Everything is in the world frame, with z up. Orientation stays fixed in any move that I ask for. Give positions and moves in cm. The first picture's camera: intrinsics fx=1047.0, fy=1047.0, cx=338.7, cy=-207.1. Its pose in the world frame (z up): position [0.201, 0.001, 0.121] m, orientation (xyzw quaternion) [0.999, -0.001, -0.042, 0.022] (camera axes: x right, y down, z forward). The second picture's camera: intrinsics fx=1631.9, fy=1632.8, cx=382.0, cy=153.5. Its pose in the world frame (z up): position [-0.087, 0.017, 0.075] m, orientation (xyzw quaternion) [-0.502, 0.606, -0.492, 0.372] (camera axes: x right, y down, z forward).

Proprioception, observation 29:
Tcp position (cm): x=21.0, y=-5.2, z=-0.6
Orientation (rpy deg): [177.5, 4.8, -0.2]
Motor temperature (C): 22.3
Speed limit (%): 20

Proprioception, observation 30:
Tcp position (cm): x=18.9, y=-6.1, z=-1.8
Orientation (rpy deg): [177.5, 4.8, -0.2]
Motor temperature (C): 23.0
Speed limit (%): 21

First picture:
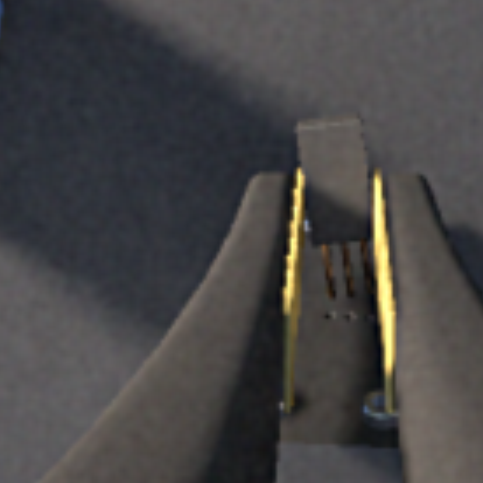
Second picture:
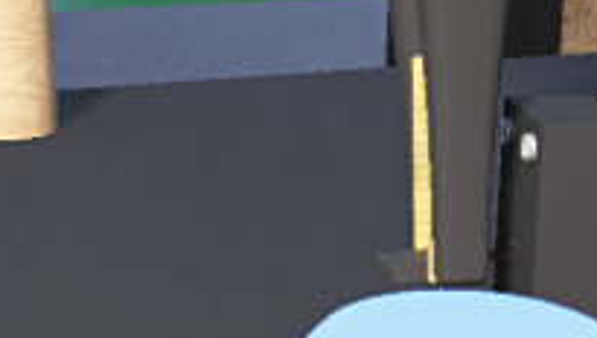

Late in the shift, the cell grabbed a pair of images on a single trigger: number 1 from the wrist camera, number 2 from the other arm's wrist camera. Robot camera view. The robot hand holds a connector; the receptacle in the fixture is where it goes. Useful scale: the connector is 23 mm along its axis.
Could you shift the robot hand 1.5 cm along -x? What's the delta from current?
x=-1.5, y=0.0, z=0.0

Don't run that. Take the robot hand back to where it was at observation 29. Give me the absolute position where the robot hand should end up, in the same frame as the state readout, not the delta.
x=21.0, y=-5.2, z=-0.6
